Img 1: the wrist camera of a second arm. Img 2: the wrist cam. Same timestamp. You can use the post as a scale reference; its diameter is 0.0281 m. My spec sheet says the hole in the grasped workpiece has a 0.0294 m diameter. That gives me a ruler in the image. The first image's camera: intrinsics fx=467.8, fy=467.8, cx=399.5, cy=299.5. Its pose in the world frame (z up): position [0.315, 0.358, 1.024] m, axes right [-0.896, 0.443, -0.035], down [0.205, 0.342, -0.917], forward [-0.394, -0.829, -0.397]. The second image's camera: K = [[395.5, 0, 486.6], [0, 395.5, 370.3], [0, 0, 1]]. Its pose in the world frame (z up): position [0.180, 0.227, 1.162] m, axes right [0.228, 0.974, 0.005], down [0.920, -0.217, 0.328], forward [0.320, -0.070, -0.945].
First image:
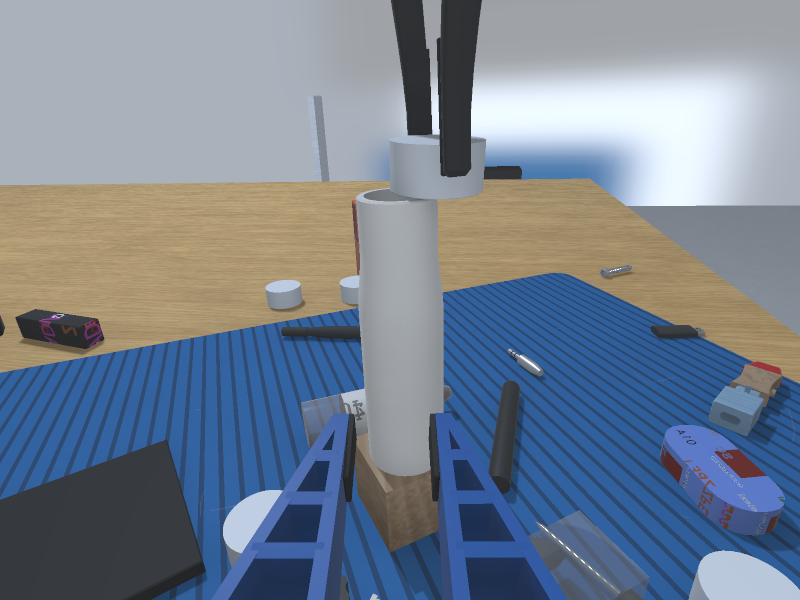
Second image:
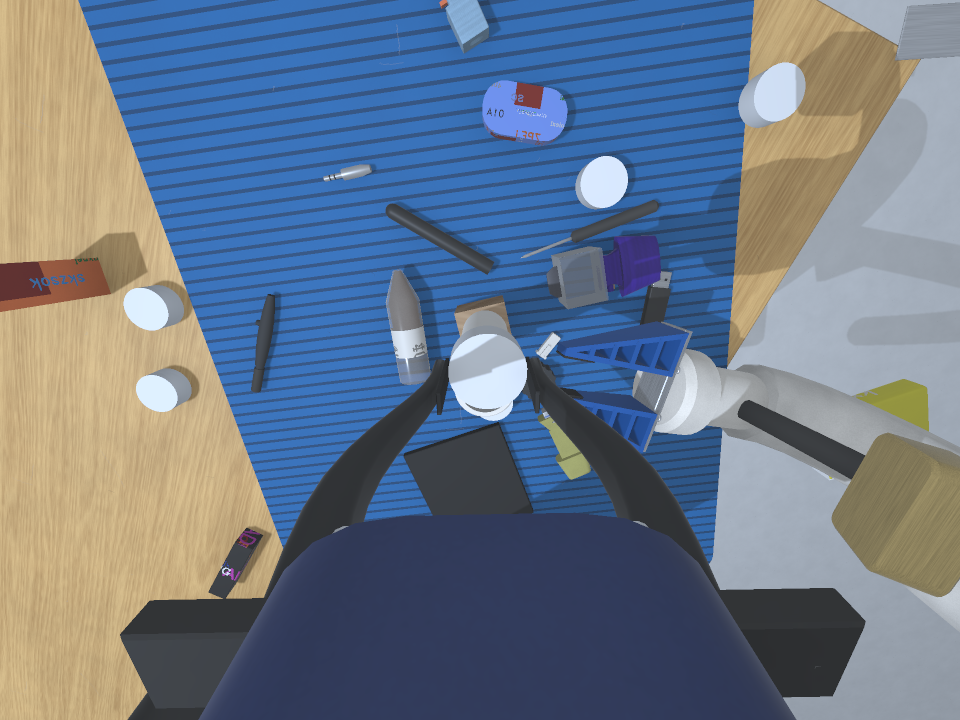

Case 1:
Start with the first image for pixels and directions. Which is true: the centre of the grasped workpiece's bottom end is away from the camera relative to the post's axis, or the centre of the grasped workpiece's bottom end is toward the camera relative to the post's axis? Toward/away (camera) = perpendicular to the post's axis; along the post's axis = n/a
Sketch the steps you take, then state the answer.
The first image: leading end at (436, 189), post at (396, 194)
The second image: leading end at (486, 360), post at (485, 389)
Let g be the gap along the axis, d the offset away from the first image's camera, and s the offset to the right in the first image
s ≈ 13.6 mm
In the first image it looks 1.1 mm out along the axis: 0.98 g + 0.19 d - 0.01 s = 1.1
In the second image it looks 0.7 mm across the axis (right is positive): -0.97 d + 0.25 s = 0.7
Solving: g = 0.7 mm, d = 2.8 mm
So: Away

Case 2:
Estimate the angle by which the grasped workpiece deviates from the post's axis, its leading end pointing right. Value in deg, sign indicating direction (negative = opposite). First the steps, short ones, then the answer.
Leading end at (436, 189)
10 mm back along its center line: (436, 159)
If it were straight, that would be at (436, 159)
The difference has a component of 0.8 px right
At about 2.96 px/mm, that's 0.8 / 2.96 = 0.3 mm
Its tail end leans asin(0.3 / 10) = 2° that way, so its leading end points left
So: -2

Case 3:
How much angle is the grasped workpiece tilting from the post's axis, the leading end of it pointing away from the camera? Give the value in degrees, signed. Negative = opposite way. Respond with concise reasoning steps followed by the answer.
If it were straight, the grasped workpiece would be seen about 80° from end-on
It's seen about 79° from end-on
Its tail end leans 80 - 79 = 1° toward the camera, so its leading end points away from the camera
So: 1

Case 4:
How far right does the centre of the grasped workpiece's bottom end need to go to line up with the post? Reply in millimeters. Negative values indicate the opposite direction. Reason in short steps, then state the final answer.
Leading end at (436, 189), post at (396, 194)
Gap along the axis ≈ 0.7 mm
Pushed straight on, it lands at (436, 191)
Its miss has a component of 39.5 px right
Scale that way ≈ 2.9 px/mm
Offset = 39.5 / 2.9 = 13.6 mm
So: -13.6
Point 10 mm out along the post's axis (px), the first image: (395, 164)
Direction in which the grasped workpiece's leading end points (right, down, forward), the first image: [0.01, 0.91, 0.42]
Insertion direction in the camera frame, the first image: [0.04, 0.92, 0.40]
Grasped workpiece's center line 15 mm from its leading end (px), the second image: (487, 371)
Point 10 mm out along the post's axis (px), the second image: (485, 398)
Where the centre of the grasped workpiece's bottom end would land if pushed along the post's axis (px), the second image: (486, 360)

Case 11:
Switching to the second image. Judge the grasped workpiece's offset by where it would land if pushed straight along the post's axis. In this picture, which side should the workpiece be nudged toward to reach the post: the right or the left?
It should be nudged toward the left.

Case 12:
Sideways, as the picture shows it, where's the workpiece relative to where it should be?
Too far right
